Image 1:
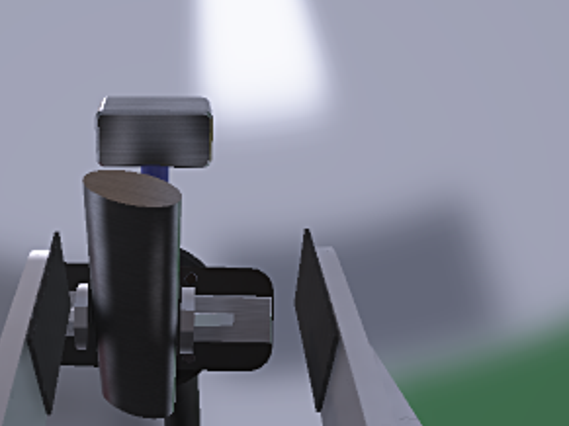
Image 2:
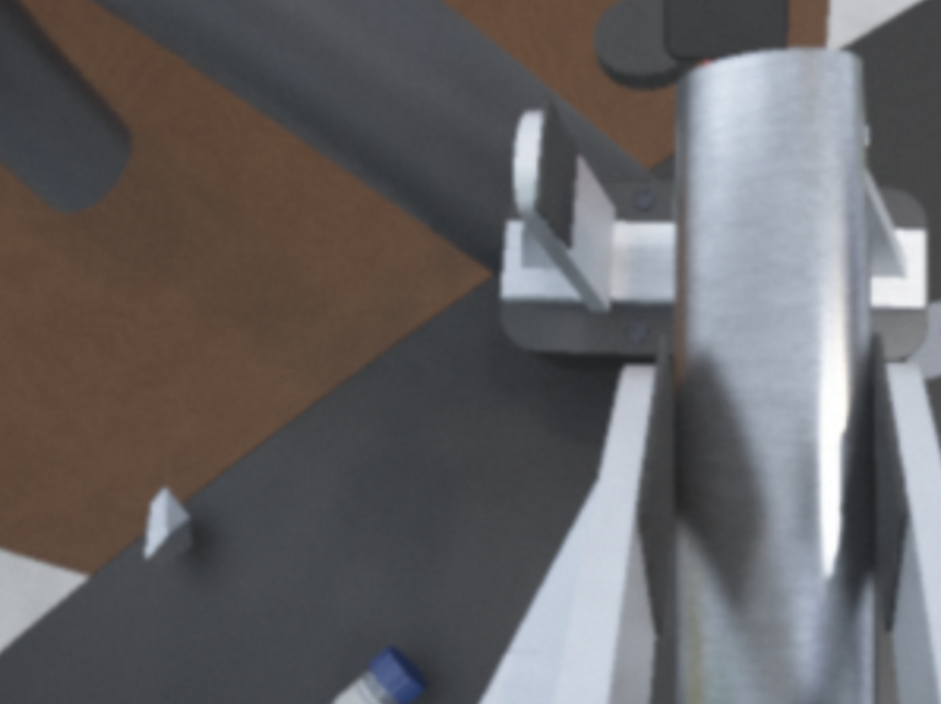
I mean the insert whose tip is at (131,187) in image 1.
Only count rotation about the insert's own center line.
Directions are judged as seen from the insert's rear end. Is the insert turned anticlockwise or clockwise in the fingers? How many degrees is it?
Anticlockwise, 22°

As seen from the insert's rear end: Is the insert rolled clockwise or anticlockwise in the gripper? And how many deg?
Anticlockwise, 22°

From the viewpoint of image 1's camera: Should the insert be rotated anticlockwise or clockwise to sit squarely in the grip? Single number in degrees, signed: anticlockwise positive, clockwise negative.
22

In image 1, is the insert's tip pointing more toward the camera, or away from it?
Toward
